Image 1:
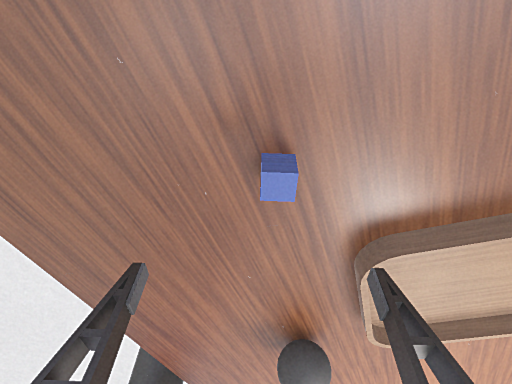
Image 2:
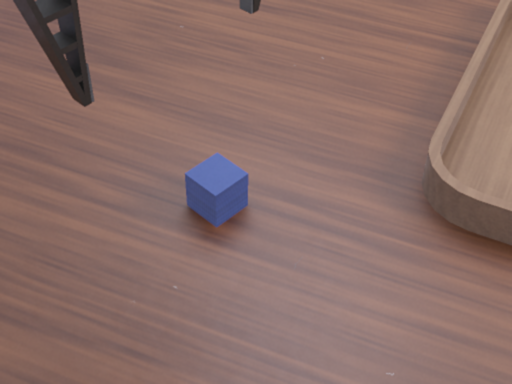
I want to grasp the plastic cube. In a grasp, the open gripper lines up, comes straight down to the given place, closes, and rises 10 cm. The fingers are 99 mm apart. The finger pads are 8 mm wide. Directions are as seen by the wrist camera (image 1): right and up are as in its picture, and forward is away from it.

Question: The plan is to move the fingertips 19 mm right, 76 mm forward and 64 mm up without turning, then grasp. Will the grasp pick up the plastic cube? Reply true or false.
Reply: false

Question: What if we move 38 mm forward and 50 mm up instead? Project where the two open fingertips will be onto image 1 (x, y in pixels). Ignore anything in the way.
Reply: (171, 164) and (342, 167)

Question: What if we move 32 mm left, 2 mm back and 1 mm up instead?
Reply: (73, 267) and (298, 272)

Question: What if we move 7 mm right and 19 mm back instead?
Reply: (146, 280) and (404, 286)

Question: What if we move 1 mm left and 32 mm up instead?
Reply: (144, 197) and (365, 202)
